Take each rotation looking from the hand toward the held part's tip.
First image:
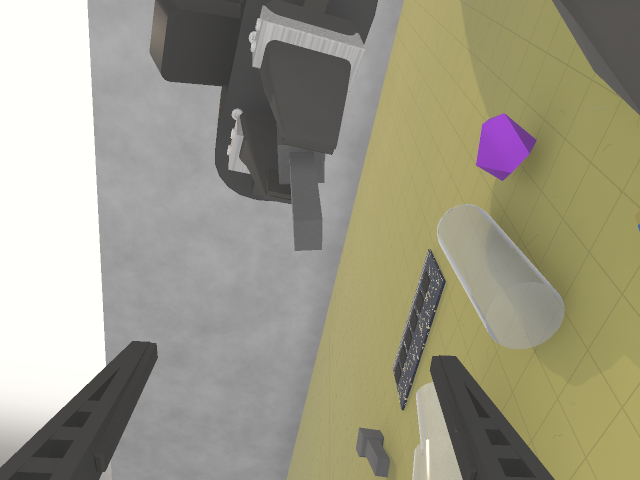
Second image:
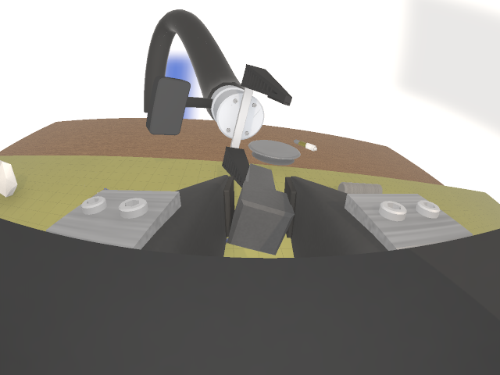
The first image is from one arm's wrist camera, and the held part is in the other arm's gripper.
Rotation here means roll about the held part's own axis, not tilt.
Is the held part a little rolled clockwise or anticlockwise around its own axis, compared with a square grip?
clockwise
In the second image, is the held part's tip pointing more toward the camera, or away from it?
away
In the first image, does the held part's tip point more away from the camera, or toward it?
toward
